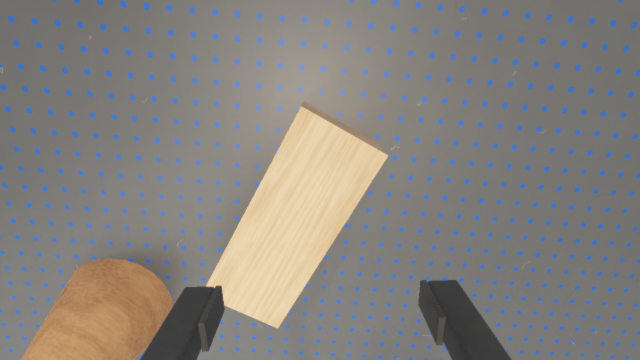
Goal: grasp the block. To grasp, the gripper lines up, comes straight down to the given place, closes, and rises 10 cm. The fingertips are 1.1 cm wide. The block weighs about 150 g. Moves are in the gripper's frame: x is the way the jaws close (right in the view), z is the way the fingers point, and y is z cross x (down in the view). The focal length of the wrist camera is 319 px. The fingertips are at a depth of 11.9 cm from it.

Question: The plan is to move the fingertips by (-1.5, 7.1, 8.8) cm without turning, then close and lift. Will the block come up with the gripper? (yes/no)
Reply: no

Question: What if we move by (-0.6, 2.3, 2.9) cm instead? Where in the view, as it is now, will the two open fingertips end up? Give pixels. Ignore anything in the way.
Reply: (233, 298) and (384, 294)

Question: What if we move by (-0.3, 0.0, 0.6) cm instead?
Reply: (219, 287) and (405, 282)

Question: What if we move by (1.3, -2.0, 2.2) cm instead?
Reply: (264, 221) and (438, 217)

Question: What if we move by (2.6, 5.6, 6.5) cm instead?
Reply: (304, 303) and (421, 300)

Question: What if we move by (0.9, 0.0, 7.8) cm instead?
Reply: (273, 212) and (393, 209)

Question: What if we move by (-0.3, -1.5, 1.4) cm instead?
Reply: (220, 244) and (402, 239)
